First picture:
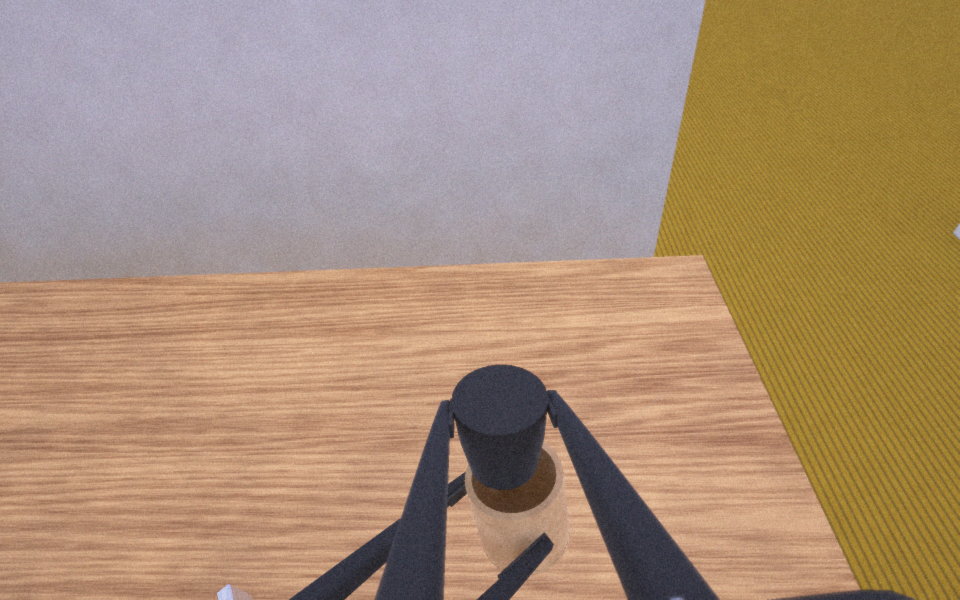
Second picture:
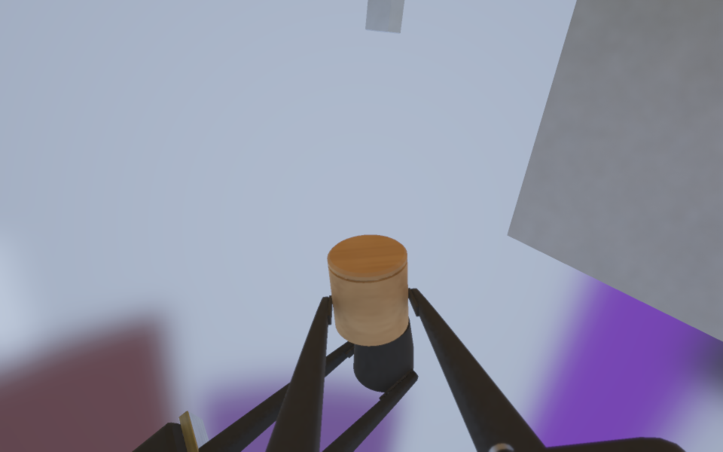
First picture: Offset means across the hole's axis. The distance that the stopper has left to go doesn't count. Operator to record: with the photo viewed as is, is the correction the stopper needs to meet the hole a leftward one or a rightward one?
Rightward
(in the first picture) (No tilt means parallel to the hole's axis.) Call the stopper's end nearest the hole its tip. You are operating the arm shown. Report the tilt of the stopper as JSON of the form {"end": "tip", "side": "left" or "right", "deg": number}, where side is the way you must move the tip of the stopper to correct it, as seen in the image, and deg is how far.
{"end": "tip", "side": "right", "deg": 5}
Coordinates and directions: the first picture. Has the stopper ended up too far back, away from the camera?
Yes
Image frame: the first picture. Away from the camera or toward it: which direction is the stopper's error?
Away from the camera.
